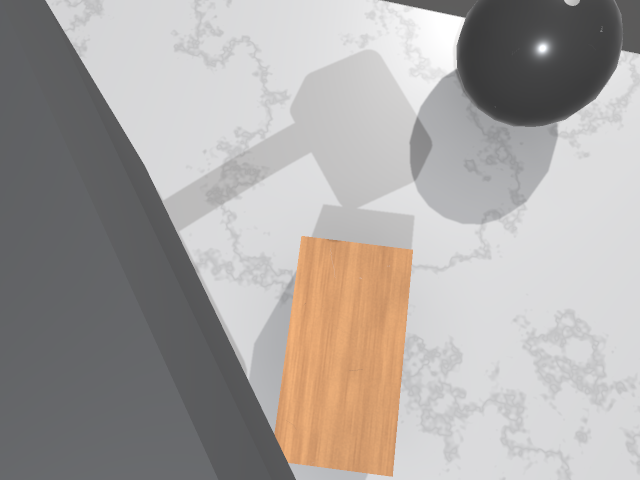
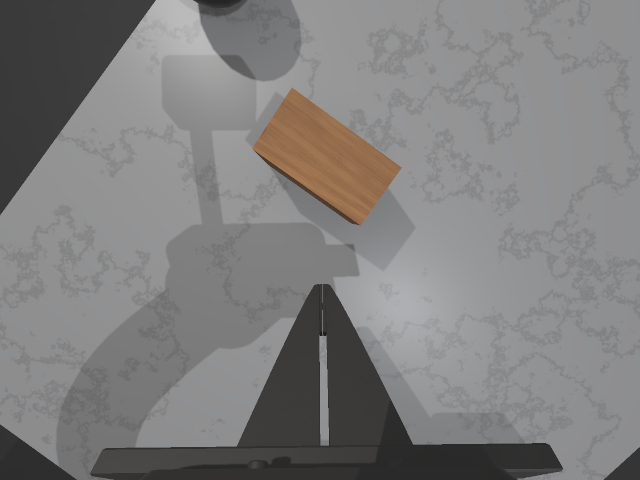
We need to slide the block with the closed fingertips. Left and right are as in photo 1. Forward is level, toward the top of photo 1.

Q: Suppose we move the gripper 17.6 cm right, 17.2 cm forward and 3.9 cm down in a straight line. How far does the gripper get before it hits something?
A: About 6.7 cm
